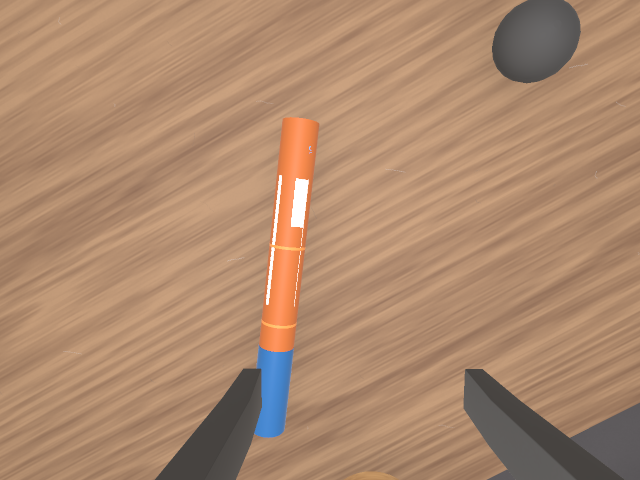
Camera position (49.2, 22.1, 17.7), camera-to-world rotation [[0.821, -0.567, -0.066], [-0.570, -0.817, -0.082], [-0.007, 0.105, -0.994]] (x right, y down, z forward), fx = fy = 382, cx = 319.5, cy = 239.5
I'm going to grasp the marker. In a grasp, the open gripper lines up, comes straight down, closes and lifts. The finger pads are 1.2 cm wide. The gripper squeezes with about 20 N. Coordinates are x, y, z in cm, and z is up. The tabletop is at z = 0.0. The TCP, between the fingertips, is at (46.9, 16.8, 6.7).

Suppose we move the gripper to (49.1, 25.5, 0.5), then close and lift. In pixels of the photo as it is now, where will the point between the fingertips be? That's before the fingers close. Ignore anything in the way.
(277, 136)

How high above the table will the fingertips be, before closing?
0.5 cm

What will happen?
It's held firmly, and lifts cleanly.

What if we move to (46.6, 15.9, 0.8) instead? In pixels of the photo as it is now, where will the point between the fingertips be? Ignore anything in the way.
(354, 343)
